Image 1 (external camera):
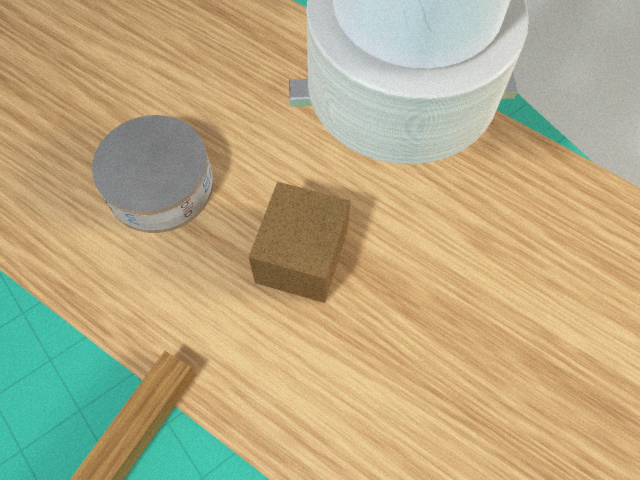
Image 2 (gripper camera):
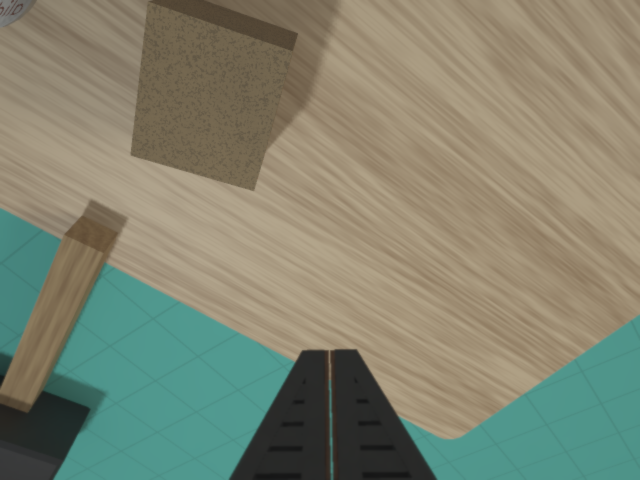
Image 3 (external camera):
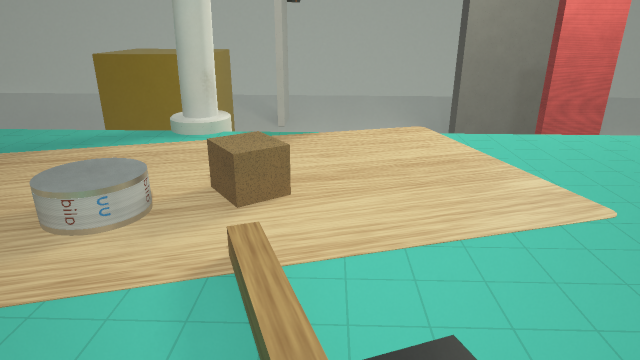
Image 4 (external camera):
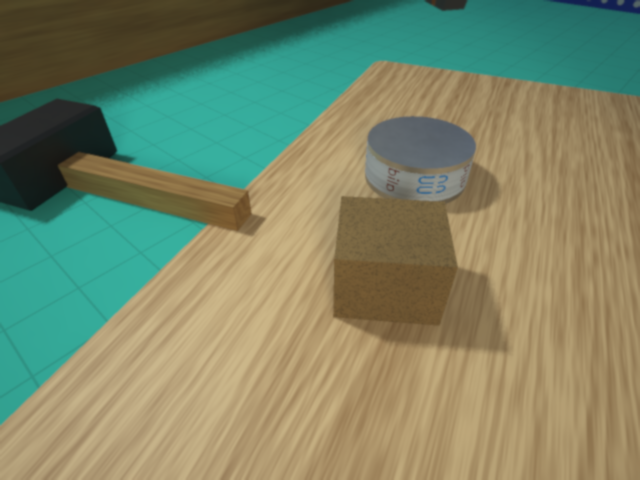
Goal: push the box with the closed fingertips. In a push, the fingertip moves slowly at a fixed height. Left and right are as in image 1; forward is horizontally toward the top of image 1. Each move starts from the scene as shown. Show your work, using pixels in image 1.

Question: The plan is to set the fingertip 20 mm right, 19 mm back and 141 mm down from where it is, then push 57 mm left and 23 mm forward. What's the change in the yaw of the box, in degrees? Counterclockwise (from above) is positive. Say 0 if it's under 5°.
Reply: Center of mass: (301, 243)
Path: (399, 287) to (317, 257)
Looking along the push, its line passes 8 mm left of the center of mass.
Pushing on the left turns it clockwise.
Answer: -17

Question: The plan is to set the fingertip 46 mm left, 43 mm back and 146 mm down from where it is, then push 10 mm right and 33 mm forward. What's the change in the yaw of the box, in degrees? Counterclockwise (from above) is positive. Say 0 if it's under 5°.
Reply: Center of mass: (301, 243)
Path: (303, 323) to (318, 278)
Looking along the push, its line passes 19 mm right of the center of mass.
Pushing on the right turns it counterclockwise.
Answer: 13

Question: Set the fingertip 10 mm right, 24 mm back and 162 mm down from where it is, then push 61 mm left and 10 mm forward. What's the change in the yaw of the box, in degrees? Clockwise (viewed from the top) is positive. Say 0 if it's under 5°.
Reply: Center of mass: (301, 243)
Path: (382, 304) to (298, 292)
Looking along the push, its line passes 31 mm left of the center of mass.
Pushing on the left turns it clockwise.
Answer: 40

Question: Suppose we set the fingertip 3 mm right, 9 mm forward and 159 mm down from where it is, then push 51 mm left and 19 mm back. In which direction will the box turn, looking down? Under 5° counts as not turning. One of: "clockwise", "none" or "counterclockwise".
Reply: Center of mass: (301, 243)
Path: (372, 260) to (302, 285)
Looking along the push, its line passes 25 mm left of the center of mass.
Pushing on the left turns it clockwise.
Answer: clockwise
